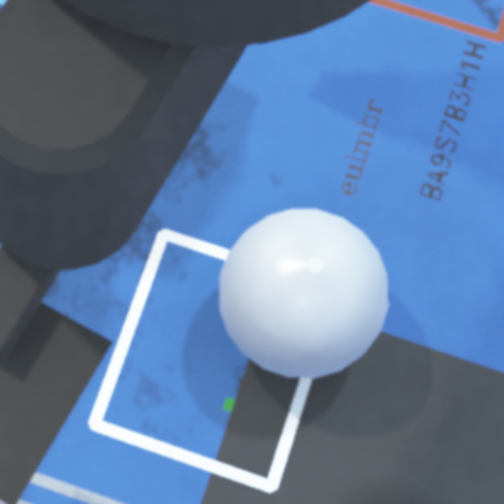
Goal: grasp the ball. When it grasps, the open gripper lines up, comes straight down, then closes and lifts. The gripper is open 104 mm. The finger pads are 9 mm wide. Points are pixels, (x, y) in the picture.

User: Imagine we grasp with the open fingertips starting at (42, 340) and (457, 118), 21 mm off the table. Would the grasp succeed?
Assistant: No.
